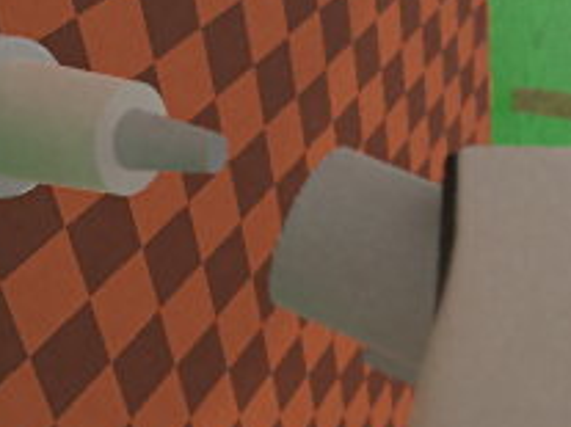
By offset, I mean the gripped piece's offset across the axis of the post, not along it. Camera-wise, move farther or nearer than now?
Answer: Nearer
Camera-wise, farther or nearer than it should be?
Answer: Farther
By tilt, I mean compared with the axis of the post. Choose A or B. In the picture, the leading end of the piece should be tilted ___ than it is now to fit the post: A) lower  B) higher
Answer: A
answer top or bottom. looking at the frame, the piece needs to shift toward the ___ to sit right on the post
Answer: top
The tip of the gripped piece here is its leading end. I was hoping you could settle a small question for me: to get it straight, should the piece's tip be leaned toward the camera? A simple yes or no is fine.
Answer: No
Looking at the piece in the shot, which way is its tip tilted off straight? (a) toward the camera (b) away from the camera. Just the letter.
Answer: a
